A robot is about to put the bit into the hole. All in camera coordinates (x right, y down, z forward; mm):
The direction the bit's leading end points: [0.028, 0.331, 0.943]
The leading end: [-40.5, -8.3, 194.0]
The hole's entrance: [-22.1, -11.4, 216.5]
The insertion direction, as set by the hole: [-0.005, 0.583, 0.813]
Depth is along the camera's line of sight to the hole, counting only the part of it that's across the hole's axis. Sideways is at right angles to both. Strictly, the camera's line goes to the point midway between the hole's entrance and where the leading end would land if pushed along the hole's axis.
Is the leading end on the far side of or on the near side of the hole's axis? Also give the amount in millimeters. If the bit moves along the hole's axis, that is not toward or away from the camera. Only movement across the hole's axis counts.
11 mm to the near side
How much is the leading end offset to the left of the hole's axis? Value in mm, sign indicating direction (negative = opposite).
22
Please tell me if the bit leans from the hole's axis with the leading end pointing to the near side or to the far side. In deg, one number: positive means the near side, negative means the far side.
-15.5
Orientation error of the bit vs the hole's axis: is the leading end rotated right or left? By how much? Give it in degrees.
5.5° right
